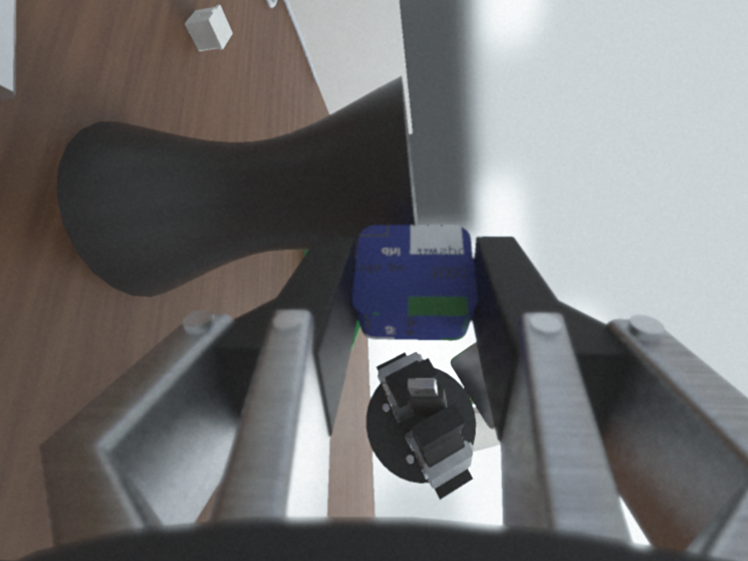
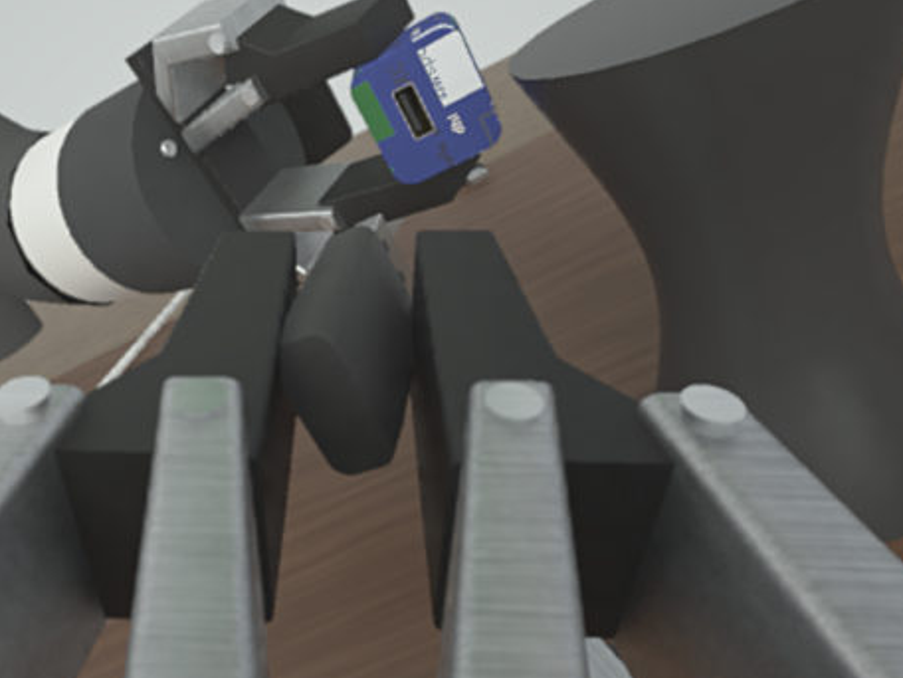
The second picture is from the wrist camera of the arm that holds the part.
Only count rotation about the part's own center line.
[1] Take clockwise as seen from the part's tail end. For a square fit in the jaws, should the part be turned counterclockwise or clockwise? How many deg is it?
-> 28 degrees clockwise

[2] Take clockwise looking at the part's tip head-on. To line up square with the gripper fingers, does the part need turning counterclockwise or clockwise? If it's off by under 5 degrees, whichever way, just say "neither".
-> Counterclockwise

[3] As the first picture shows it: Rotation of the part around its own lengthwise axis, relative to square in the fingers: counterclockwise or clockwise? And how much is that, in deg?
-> 28 degrees clockwise
